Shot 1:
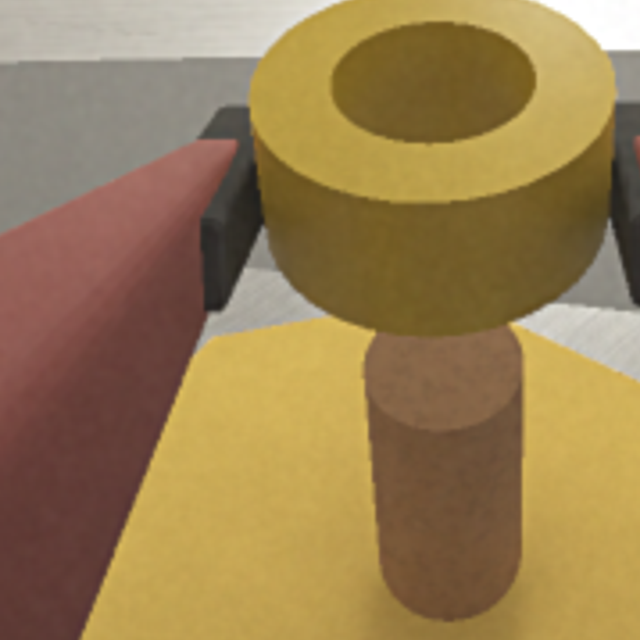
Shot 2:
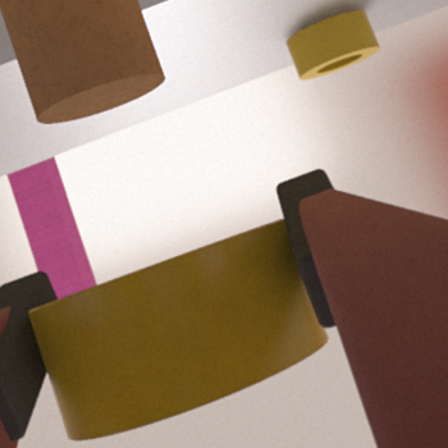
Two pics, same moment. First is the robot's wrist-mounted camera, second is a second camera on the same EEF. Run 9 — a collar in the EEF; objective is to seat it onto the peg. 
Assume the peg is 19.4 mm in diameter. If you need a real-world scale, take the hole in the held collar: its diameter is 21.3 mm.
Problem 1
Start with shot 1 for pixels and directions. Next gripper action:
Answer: It's lined up and straight, so guide it straight on.
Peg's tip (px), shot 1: (443, 361)
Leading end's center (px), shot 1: (438, 205)
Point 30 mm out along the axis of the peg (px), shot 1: (437, 169)
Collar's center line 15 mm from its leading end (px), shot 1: (434, 96)
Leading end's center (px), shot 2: (158, 263)
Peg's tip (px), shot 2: (102, 99)
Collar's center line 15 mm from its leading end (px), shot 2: (194, 367)
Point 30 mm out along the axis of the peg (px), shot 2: (170, 299)
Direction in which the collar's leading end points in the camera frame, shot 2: [-0.34, -0.93, 0.15]
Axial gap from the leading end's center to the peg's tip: 24.8 mm
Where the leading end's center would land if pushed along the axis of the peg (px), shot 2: (102, 99)
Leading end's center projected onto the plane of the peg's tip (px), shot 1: (443, 361)
